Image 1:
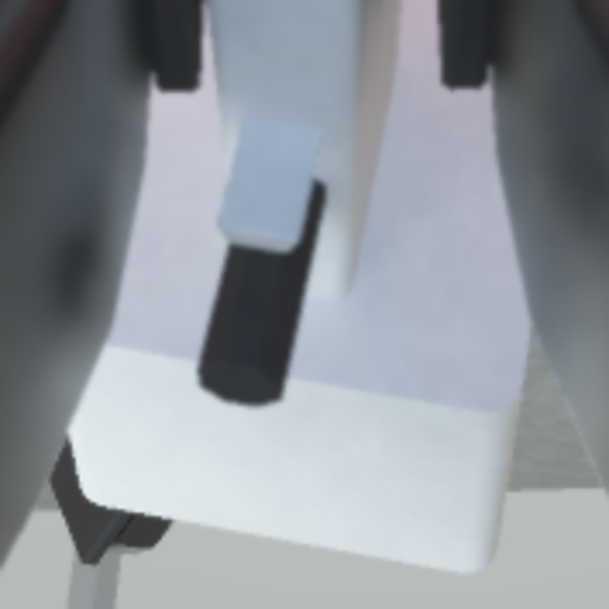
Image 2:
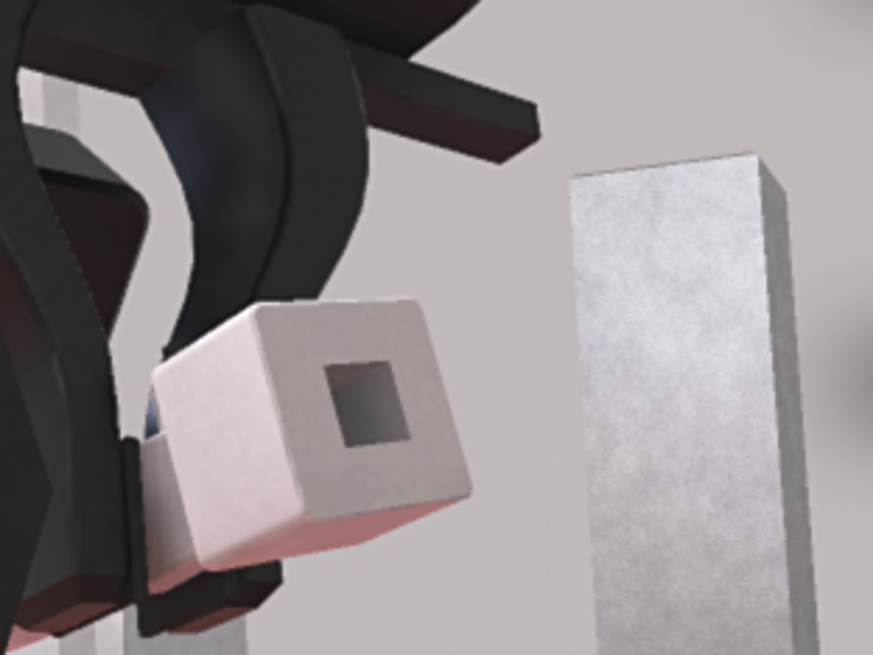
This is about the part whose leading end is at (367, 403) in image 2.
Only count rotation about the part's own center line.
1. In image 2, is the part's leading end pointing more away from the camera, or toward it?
Toward
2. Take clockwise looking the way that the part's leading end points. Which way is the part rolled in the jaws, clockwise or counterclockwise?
Clockwise
